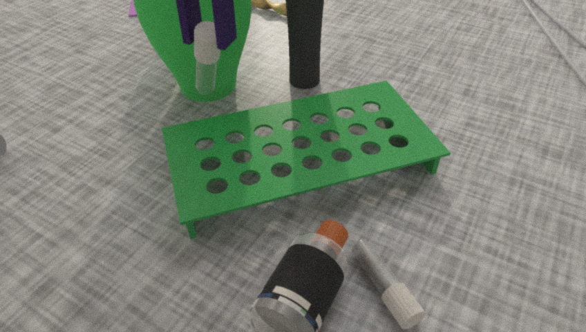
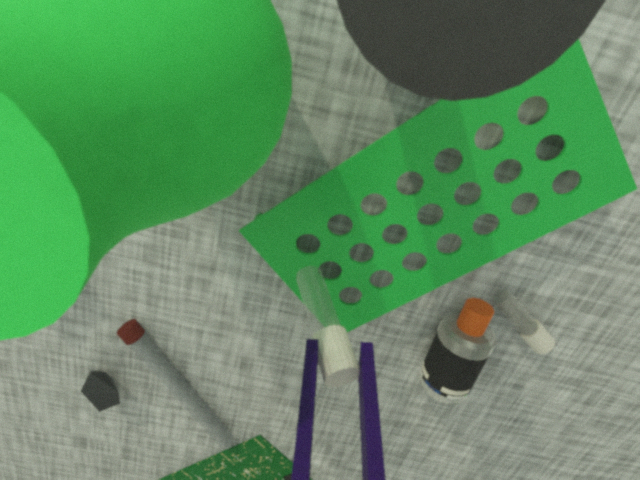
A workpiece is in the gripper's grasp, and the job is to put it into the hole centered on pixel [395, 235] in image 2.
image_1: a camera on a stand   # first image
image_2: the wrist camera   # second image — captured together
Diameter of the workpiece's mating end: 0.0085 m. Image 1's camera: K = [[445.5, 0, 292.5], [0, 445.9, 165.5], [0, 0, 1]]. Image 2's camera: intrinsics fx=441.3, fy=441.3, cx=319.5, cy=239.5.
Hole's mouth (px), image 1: (272, 149)
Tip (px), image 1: (205, 87)
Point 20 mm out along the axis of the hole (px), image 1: (270, 116)
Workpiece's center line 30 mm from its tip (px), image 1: (207, 45)
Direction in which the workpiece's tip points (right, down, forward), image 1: [-0.21, 0.42, 0.89]
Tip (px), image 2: (308, 273)
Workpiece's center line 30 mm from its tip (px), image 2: (334, 351)
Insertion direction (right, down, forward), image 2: [0.05, -0.50, 0.86]
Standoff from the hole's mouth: 29.5 mm
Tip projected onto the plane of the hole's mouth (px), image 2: (313, 230)
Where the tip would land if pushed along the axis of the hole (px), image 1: (214, 136)
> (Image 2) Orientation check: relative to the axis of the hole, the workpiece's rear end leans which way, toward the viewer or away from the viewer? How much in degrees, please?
Away, 17.9°
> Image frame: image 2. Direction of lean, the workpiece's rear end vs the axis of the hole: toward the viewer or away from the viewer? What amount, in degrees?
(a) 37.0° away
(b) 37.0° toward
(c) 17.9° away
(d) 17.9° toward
c
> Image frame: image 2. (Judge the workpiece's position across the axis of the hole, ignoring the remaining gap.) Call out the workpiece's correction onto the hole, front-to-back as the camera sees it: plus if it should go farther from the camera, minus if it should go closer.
+3.7 mm
